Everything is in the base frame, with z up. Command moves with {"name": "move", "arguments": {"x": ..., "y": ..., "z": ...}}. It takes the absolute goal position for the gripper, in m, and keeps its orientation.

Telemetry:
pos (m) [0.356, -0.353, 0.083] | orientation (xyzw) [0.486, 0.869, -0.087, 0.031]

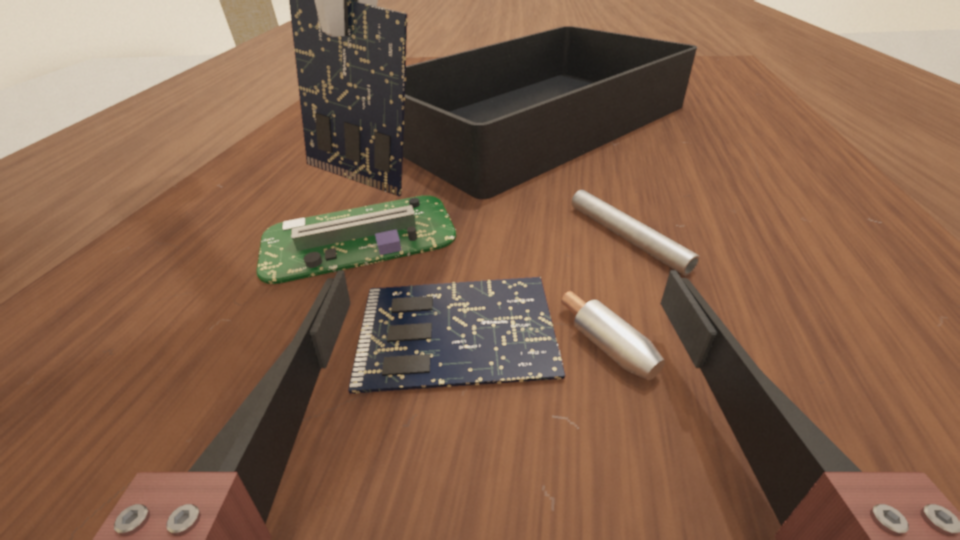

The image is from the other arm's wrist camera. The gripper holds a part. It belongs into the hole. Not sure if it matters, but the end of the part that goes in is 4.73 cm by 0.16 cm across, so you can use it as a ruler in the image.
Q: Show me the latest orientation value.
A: [0.486, 0.869, -0.087, 0.031]
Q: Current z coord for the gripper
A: 0.083 m
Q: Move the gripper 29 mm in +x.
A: {"name": "move", "arguments": {"x": 0.385, "y": -0.353, "z": 0.083}}
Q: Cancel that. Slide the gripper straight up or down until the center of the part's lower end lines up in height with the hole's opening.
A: {"name": "move", "arguments": {"x": 0.356, "y": -0.353, "z": 0.066}}
